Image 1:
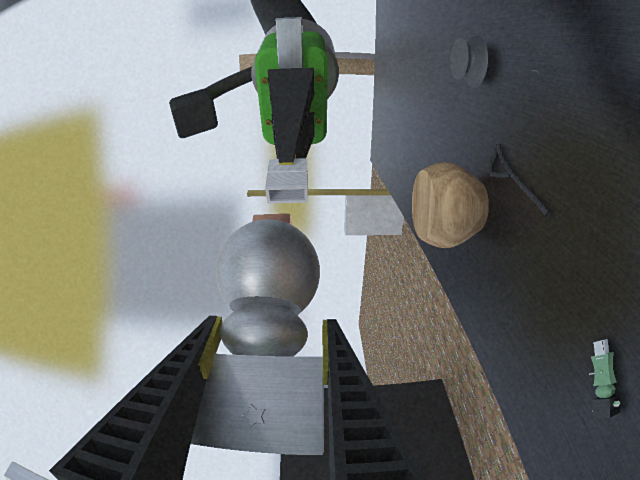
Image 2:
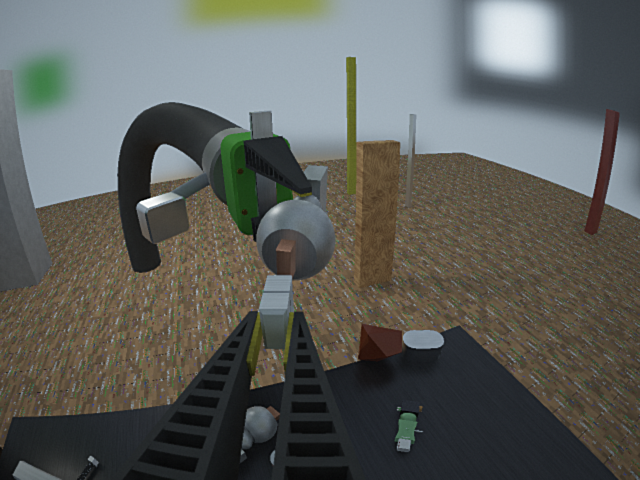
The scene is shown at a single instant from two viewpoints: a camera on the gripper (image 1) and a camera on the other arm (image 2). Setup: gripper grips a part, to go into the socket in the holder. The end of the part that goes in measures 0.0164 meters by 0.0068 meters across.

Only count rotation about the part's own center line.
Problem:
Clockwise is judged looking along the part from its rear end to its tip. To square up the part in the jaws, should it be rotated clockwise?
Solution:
yes
